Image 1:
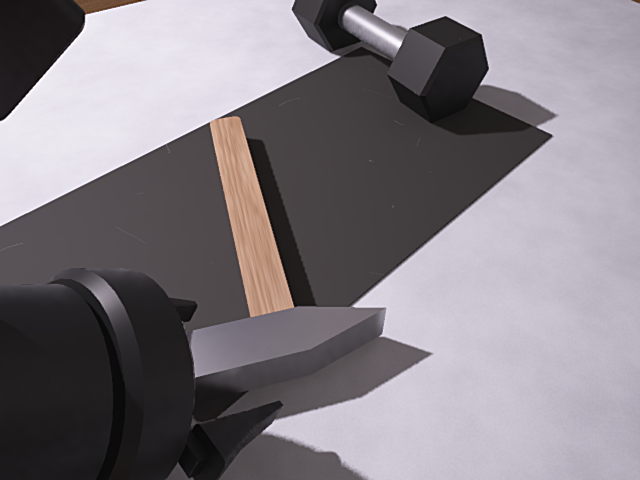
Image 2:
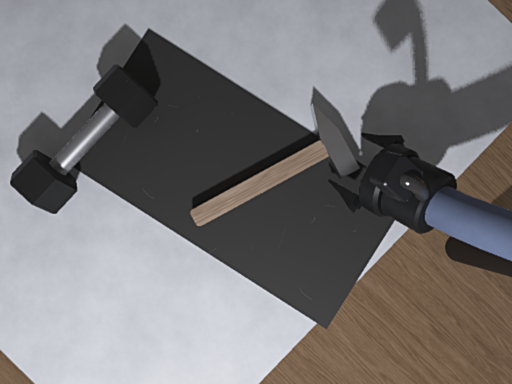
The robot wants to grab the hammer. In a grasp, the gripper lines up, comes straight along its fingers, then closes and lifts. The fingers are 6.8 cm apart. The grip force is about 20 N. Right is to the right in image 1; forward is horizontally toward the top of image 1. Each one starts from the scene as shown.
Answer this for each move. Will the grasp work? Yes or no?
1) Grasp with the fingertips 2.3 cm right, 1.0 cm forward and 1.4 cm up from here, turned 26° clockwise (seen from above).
No
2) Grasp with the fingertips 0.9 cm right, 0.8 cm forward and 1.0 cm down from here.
Yes
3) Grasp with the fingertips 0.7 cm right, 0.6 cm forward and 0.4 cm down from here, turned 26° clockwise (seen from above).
Yes
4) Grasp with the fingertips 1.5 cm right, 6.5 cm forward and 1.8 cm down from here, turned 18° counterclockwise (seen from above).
No
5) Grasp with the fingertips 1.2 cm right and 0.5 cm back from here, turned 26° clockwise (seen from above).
Yes
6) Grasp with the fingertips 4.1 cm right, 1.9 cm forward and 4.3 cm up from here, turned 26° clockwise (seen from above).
No
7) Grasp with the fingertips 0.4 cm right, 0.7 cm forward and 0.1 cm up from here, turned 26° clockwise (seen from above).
Yes
